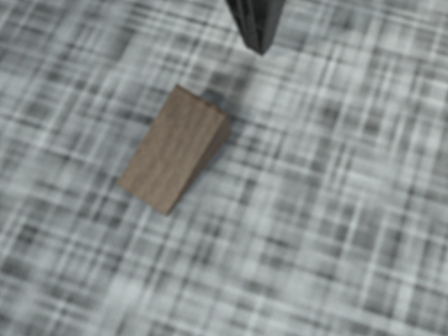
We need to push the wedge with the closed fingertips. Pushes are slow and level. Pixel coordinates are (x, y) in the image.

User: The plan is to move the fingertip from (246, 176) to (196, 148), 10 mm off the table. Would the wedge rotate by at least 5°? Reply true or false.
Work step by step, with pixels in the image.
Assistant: In the image, it goes mostly left.
The center of mass is at (181, 141).
The push's line passes through the center of mass.
Pushing left, through the center of mass, slides it with almost no turn.
Answer: false
